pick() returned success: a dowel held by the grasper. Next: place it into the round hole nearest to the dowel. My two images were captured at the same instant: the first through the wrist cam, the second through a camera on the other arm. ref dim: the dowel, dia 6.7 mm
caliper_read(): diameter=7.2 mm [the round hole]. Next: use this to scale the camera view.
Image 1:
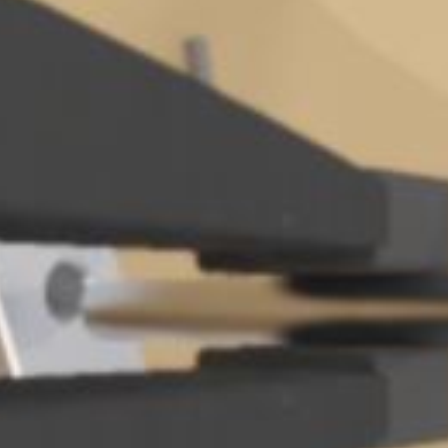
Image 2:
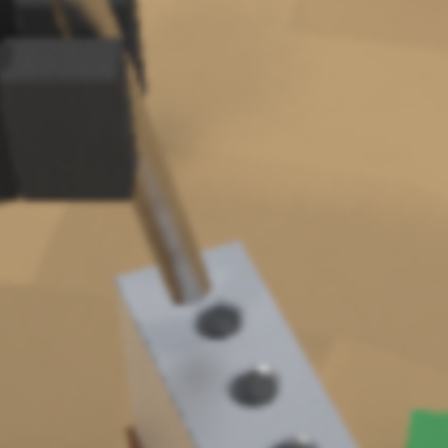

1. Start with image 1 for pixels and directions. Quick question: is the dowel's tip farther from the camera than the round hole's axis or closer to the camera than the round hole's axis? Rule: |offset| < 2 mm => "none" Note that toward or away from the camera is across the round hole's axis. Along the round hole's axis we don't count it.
Closer

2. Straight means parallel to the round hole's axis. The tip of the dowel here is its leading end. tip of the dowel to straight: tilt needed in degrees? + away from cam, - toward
-12°

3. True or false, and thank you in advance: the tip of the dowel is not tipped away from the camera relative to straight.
False
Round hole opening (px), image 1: (69, 292)
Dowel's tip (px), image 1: (104, 310)
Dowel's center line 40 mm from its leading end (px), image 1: (367, 310)
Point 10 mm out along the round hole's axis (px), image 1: (135, 291)
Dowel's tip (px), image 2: (190, 289)
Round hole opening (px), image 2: (218, 319)
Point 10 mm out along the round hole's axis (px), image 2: (214, 271)
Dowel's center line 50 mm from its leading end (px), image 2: (80, 4)
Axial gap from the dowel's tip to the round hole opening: 8 mm
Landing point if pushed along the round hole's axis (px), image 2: (193, 330)
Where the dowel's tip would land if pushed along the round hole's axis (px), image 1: (48, 310)
